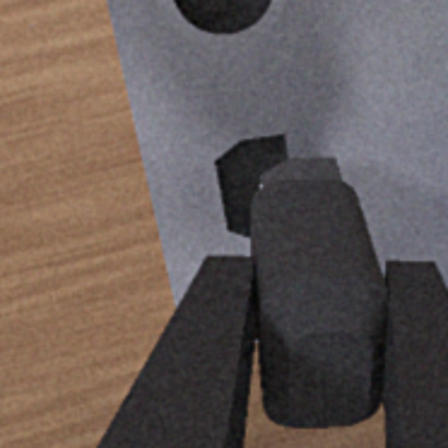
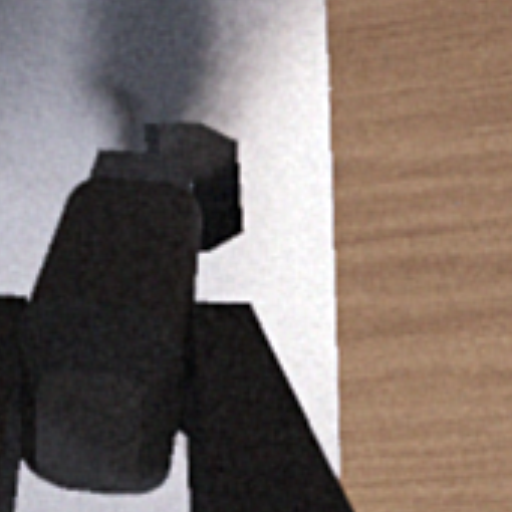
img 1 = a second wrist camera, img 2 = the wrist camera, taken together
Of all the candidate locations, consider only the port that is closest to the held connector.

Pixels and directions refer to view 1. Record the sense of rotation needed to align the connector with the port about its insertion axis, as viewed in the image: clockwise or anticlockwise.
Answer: anticlockwise
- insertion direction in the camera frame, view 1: [-0.12, -0.46, 0.88]
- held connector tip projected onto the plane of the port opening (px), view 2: [151, 188]
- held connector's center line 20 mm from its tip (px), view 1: [308, 268]
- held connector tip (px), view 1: [297, 210]
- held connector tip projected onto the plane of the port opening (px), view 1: [292, 186]
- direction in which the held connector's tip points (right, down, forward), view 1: [-0.12, -0.46, 0.88]
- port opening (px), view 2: [195, 189]
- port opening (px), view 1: [256, 191]
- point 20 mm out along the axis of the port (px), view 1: [263, 243]
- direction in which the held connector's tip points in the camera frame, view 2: [0.15, -0.47, 0.87]
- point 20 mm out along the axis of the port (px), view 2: [183, 255]
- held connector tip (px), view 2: [143, 219]
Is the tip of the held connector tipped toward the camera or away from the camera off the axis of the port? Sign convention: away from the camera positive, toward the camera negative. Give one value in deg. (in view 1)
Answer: 0
